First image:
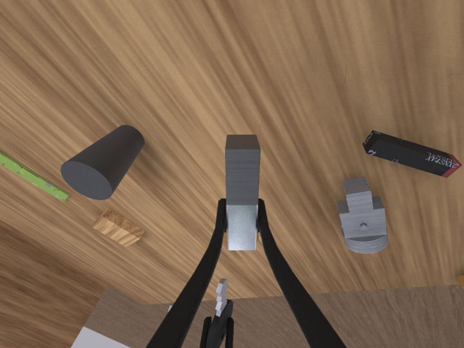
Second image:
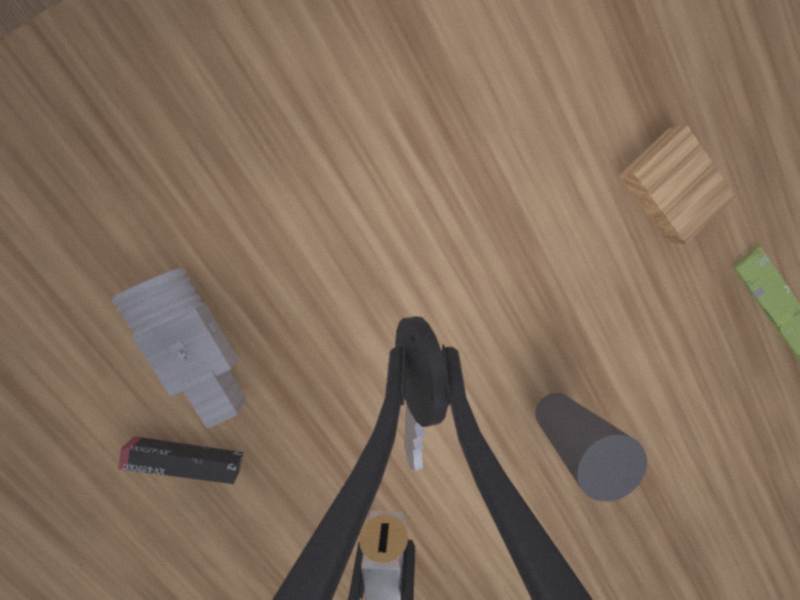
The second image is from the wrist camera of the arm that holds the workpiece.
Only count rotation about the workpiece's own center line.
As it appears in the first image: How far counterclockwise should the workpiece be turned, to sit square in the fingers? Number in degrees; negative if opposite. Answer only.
21
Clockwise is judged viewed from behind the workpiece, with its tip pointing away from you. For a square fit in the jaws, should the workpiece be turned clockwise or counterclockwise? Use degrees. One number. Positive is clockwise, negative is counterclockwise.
21
